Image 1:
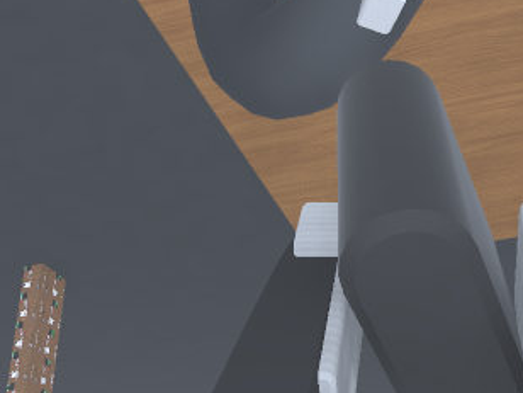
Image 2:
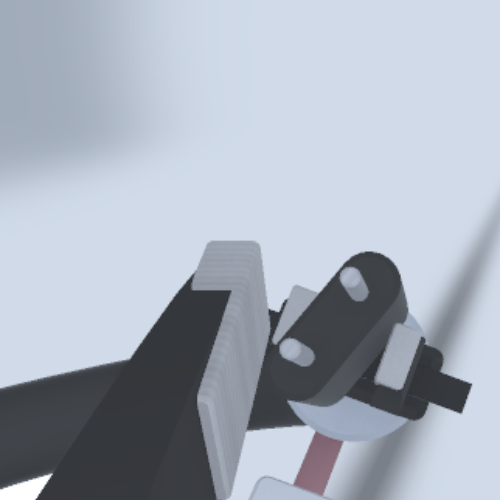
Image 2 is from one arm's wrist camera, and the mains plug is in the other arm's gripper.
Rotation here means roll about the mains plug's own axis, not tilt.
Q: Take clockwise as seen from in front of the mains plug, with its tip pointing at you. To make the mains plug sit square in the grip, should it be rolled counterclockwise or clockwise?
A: Counterclockwise

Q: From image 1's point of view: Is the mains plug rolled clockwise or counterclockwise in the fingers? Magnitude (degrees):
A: Counterclockwise, 19 degrees

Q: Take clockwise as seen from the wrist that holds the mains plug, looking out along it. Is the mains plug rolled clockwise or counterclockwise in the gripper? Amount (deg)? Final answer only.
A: Counterclockwise, 19 degrees

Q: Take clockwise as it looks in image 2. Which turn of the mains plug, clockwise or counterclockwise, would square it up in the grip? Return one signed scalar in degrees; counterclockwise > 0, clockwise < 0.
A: +19
